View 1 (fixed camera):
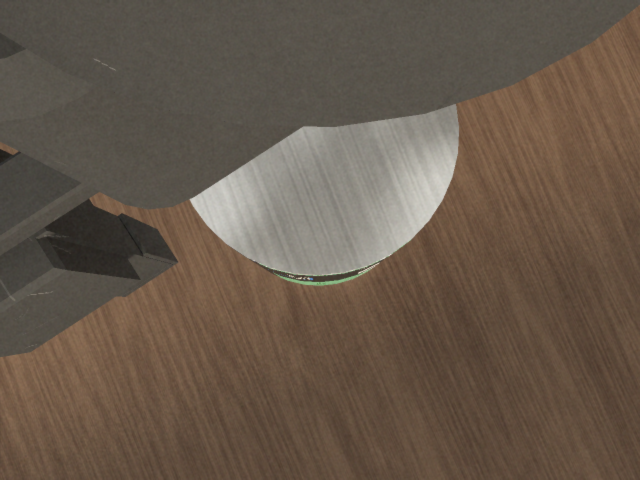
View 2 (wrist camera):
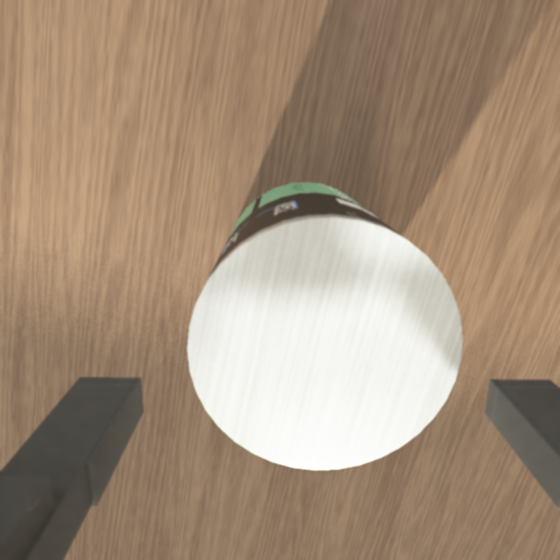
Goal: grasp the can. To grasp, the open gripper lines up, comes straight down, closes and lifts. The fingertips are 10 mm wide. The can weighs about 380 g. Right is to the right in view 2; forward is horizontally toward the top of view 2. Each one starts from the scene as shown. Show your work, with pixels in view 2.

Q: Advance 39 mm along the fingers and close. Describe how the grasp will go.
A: Open fingertips: (175, 333) and (435, 334)
Their height above the table: 82 mm
Way in: clear.
The fingers overlap it by 28 mm from their tips.
Width at the pads: 73 mm
Once gripped, the pads press on it head-on.
Weight: about 380 g
Center of mass: (310, 291), 6 mm horizontally from the middle of where it's gripped
The pads can hold that.
Answer: It's held firmly, and lifts cleanly.

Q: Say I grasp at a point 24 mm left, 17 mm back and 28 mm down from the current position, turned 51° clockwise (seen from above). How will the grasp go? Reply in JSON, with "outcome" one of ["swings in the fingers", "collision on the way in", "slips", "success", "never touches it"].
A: Open fingertips: (136, 297) and (311, 486)
Their height above the table: 94 mm
Way in: clear.
The fingers overlap it by 16 mm from their tips.
They meet a corner or a slope.
That's too steep for friction to hold.
Answer: {"outcome": "slips"}

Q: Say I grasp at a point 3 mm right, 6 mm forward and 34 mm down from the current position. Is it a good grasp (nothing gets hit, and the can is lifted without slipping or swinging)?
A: Open fingertips: (180, 321) and (451, 323)
Their height above the table: 87 mm
Way in: clear.
The fingers overlap it by 23 mm from their tips.
Width at the pads: 73 mm
Once gripped, the pads press on it head-on.
Weight: about 380 g
Center of mass: (310, 291), 1 mm horizontally from the middle of where it's gripped
The pads can hold that.
Answer: Yes.

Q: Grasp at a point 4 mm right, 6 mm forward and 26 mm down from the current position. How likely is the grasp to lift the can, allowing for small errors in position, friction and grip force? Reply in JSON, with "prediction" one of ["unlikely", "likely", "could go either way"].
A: Open fingertips: (177, 332) and (463, 334)
Their height above the table: 95 mm
Way in: clear.
The fingers overlap it by 15 mm from their tips.
Width at the pads: 73 mm
Once gripped, the pads press on it head-on.
Weight: about 380 g
Center of mass: (310, 291), 1 mm horizontally from the middle of where it's gripped
The pads can hold that.
Answer: {"prediction": "likely"}

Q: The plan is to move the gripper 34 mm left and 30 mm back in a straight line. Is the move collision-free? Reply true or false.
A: Path of the gripper's tip: (315, 395) to (184, 496)
Height above the table: 121 mm to 121 mm
Nothing is in the way.
Answer: true

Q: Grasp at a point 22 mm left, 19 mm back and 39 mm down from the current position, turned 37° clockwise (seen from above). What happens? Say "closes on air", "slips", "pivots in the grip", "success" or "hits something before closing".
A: Open fingertips: (134, 312) and (338, 450)
Their height above the table: 83 mm
Way in: clear.
The fingers overlap it by 27 mm from their tips.
They meet a corner or a slope.
That's too steep for friction to hold.
Answer: slips
